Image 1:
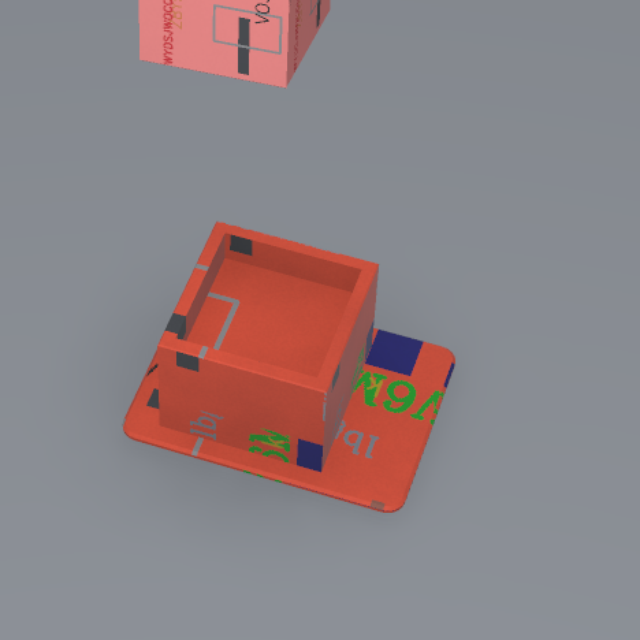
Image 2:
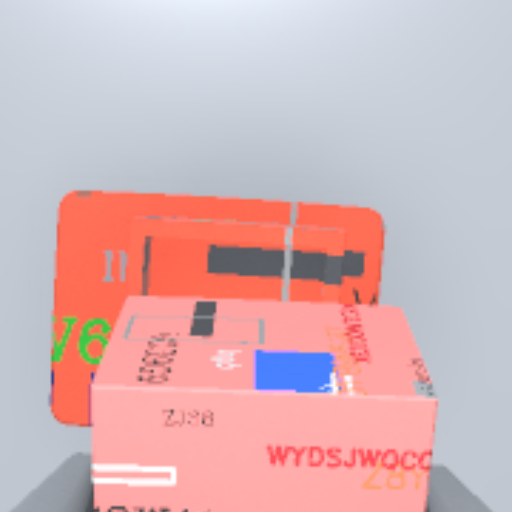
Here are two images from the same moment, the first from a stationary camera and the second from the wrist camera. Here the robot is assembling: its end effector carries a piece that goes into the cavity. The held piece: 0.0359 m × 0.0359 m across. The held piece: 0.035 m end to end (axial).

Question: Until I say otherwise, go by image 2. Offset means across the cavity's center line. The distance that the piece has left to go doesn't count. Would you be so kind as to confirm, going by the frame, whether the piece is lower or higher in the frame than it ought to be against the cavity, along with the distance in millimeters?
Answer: Lower, 2.9 mm
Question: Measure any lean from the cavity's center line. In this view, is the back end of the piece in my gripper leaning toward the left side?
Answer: No
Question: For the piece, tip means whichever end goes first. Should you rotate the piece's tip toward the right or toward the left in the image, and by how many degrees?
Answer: Toward the right, 2°
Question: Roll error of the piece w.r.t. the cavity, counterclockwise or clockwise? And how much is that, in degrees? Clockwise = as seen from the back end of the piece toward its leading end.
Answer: 1° counterclockwise
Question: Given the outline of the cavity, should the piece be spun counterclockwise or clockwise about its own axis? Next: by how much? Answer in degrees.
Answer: 1° clockwise
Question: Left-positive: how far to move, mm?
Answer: 10.9 mm
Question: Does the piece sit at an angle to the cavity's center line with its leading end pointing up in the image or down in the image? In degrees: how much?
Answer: 11° up
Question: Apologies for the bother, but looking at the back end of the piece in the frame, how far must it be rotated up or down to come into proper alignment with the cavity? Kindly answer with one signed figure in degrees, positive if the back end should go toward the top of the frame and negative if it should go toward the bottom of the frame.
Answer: +11°
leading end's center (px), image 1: [236, 35]
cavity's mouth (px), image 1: [269, 303]
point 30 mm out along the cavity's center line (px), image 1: [272, 229]
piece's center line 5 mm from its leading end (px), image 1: [236, 17]
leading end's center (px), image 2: [258, 426]
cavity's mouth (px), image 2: [229, 332]
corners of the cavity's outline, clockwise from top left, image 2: [144, 236], [327, 247], [313, 427], [135, 415]
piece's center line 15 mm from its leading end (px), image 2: [258, 471]
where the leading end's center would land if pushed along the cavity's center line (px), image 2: [279, 344]
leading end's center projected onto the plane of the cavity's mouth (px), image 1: [233, 287]
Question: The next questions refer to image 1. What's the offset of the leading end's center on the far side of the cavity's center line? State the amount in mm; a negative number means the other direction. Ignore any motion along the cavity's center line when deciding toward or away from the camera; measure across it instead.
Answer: +5.3
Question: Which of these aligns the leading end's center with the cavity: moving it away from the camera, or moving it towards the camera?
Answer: towards
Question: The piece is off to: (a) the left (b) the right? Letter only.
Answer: a
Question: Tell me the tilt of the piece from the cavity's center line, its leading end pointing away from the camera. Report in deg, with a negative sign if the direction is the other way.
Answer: -11
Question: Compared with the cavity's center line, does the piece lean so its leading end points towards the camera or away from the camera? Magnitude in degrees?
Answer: 11° towards
